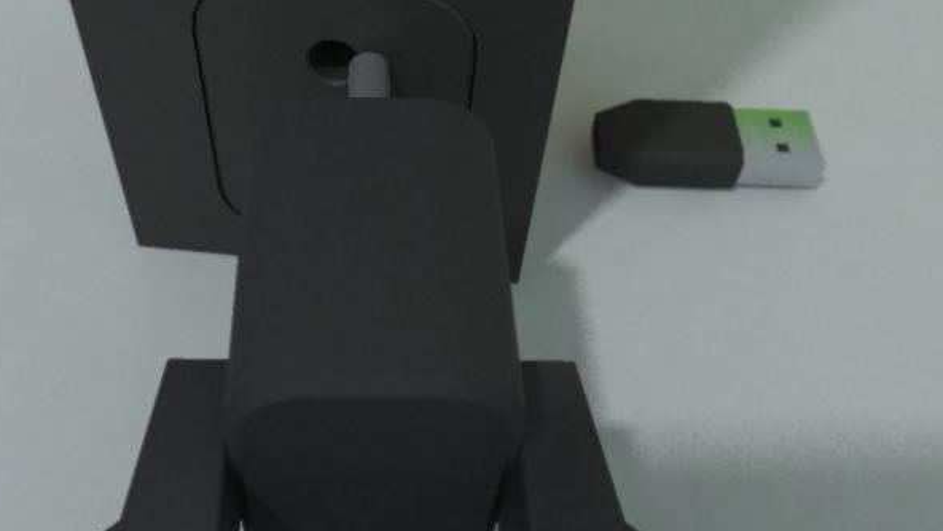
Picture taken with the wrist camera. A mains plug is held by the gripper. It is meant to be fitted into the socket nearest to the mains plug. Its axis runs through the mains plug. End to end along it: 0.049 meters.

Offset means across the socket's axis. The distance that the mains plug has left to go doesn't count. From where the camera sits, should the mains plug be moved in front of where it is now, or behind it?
behind
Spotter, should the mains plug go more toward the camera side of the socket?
No
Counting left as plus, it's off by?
-4 mm
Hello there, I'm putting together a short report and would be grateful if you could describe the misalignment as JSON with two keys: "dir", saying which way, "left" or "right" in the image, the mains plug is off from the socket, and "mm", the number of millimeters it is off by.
{"dir": "right", "mm": 4}
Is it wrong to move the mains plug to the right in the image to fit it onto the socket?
Yes
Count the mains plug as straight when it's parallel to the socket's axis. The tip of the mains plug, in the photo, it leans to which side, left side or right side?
left
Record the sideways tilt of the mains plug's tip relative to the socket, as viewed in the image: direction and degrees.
Left, 8°
